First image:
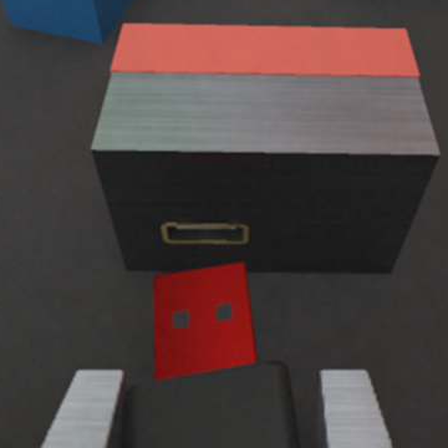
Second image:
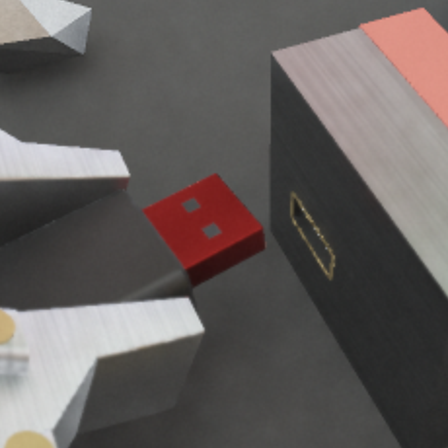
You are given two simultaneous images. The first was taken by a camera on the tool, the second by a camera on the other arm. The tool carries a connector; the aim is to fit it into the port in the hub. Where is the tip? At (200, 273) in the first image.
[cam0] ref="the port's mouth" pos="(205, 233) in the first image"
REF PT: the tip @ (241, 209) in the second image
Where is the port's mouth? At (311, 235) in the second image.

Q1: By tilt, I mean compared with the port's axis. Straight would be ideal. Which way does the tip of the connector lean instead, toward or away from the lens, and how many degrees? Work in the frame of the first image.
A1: Toward the lens, 3.7°
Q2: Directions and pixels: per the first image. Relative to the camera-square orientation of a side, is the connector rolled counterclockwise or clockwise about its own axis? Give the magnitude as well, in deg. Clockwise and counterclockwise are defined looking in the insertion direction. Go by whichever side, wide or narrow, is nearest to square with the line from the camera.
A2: 2.7 degrees counterclockwise
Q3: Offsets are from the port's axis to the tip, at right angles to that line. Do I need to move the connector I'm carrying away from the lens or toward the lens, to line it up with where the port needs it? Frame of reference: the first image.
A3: I need to move it away from the lens.
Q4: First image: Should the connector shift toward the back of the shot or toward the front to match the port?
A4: Toward the back
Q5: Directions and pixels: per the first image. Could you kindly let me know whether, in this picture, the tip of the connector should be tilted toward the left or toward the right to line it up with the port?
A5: The tip should be tilted toward the right.
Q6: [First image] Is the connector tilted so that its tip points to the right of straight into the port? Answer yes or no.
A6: no
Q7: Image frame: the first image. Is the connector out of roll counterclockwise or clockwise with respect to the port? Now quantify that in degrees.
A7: 1.6 degrees counterclockwise
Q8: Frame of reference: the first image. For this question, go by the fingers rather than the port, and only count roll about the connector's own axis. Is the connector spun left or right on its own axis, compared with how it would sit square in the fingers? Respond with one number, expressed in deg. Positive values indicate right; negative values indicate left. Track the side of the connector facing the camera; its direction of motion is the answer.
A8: +0.4
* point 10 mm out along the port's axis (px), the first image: (200, 299)
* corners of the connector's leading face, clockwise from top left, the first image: (152, 274), (245, 260), (245, 272), (157, 286)
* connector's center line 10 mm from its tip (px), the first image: (206, 360)
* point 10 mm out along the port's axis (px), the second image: (246, 257)
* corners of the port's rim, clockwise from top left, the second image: (293, 195), (331, 254), (329, 275), (292, 217)
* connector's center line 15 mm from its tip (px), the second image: (139, 261)
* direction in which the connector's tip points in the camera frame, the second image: [0.85, -0.39, 0.36]
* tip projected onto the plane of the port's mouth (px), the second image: (316, 185)
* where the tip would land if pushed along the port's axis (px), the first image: (206, 197)
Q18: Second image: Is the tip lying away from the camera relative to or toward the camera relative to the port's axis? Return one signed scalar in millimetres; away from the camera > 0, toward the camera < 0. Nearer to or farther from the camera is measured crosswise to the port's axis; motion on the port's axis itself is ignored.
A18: -9
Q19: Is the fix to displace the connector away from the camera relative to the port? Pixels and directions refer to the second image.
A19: Yes
